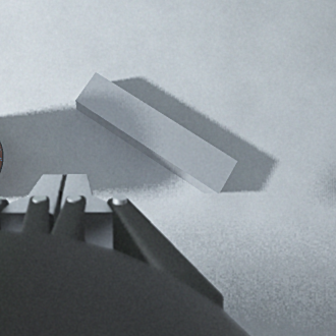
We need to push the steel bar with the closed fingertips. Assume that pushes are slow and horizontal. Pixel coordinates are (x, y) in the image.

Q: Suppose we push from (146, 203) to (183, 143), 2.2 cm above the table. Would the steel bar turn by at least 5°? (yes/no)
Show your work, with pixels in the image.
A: In the image, it goes mostly up.
The center of mass is at (150, 132).
The push's line passes right of the center of mass.
Pushing up, right of the center of mass, turns it counterclockwise.
Answer: yes
